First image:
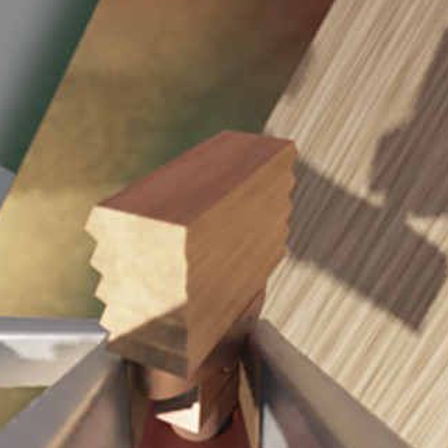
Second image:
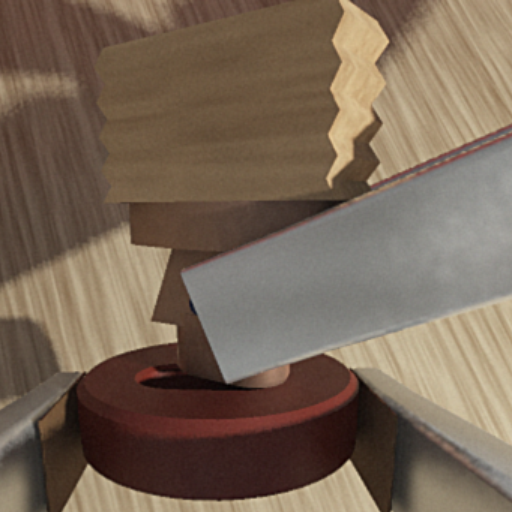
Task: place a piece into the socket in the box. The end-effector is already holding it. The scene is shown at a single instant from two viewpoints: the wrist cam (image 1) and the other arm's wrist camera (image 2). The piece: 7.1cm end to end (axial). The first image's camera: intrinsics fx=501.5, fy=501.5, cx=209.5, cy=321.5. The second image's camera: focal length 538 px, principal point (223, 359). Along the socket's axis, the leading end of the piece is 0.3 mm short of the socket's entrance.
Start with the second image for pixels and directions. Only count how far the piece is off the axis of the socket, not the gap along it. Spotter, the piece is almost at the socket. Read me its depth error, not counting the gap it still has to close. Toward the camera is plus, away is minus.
-1 mm
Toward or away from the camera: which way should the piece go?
Toward the camera
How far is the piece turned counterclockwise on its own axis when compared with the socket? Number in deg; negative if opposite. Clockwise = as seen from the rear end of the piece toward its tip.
-29
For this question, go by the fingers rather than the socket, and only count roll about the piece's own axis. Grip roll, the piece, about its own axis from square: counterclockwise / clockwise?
Clockwise
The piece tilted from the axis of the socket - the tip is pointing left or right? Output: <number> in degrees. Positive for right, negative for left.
0
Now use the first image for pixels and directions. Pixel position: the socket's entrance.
(201, 394)
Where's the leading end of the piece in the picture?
(208, 406)
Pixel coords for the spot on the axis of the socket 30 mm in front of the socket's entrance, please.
(201, 313)
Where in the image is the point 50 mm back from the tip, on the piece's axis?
(208, 256)
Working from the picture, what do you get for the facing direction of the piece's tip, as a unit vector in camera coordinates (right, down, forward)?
[-0.01, 0.80, 0.60]
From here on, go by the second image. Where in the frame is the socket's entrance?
(208, 375)
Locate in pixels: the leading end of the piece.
(231, 373)
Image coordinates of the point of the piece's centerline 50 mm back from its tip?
(230, 147)
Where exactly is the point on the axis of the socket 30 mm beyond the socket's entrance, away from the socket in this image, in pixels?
(205, 245)
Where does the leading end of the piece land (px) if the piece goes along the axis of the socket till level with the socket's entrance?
(231, 374)
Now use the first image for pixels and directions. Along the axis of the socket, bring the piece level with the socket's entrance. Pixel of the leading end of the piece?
(208, 407)
